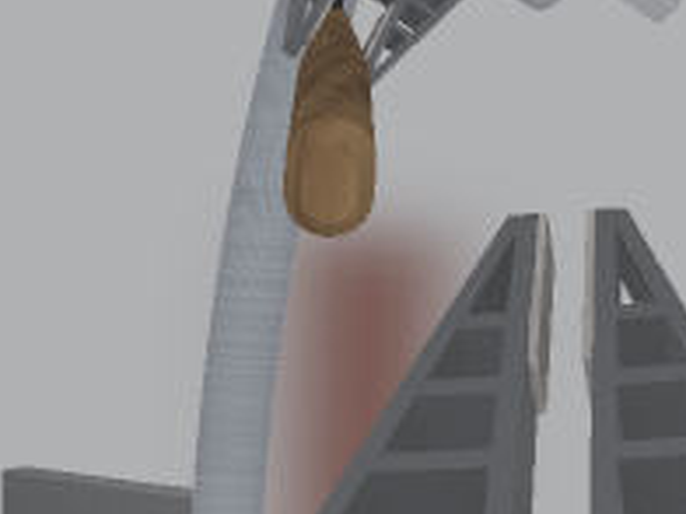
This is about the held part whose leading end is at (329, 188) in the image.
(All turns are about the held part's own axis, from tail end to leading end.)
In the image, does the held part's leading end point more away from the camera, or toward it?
Toward
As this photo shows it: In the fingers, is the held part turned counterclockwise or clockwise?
Counterclockwise
